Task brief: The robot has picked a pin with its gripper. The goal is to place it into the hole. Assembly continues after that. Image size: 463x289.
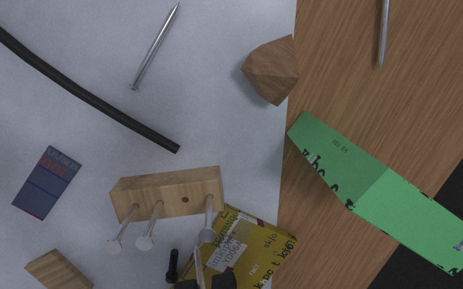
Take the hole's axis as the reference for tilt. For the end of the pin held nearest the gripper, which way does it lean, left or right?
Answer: right
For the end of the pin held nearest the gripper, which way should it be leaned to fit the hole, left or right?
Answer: left
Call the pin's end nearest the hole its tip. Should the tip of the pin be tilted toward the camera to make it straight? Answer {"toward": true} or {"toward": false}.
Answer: {"toward": true}
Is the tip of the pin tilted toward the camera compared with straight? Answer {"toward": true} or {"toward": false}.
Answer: {"toward": false}
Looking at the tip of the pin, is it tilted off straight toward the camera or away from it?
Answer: Away
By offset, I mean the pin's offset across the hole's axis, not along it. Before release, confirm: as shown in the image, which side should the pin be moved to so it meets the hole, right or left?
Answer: Left
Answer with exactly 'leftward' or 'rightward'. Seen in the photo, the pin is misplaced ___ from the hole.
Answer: rightward
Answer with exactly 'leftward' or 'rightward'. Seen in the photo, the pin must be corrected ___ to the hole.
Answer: leftward
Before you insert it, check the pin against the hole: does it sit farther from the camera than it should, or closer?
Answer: Farther
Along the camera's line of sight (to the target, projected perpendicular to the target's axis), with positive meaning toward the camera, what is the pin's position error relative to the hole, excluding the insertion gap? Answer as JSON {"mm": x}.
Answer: {"mm": -24.7}
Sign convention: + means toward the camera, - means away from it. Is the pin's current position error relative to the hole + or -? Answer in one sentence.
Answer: The error is -.
